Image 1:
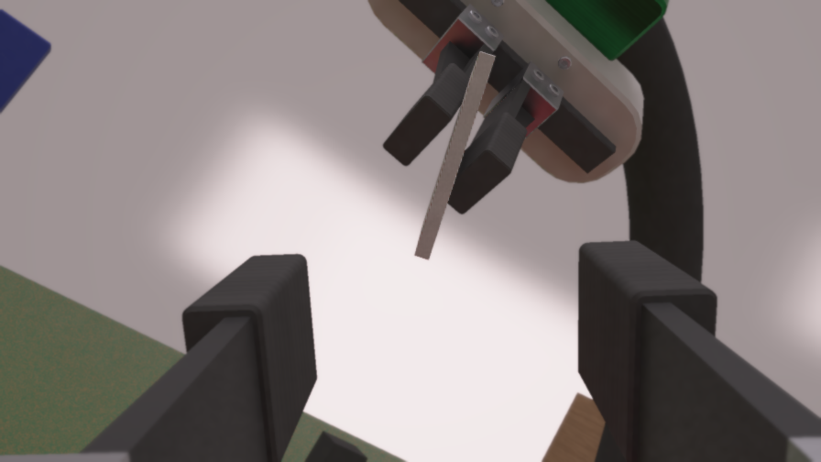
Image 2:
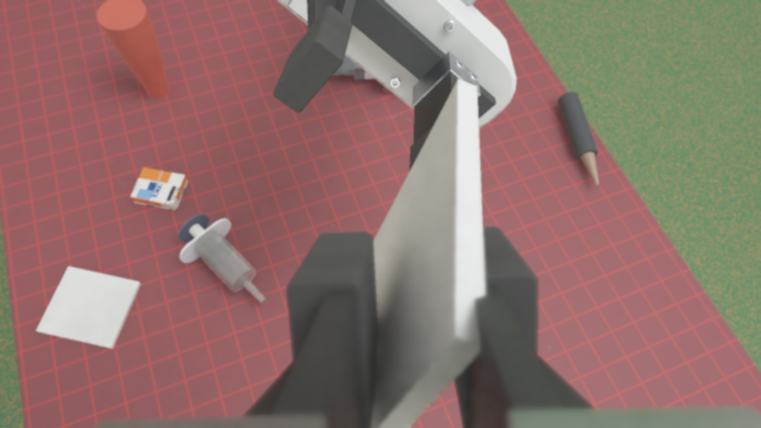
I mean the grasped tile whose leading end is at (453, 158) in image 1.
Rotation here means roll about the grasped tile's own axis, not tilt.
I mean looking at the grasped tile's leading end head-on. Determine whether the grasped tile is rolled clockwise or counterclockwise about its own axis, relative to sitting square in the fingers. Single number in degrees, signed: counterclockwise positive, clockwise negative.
23
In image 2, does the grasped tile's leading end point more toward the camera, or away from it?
away
